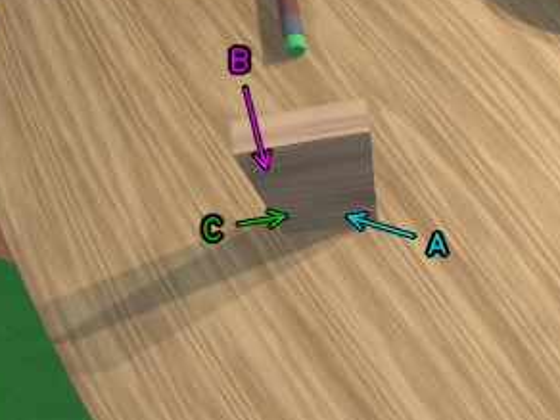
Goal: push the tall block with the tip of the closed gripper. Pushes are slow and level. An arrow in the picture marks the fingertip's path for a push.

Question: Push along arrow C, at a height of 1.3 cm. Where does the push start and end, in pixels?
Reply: From [238, 224] to [284, 216]

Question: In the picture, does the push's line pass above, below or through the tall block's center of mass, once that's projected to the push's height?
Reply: Through it

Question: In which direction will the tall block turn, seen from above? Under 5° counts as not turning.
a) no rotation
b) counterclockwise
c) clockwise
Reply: a
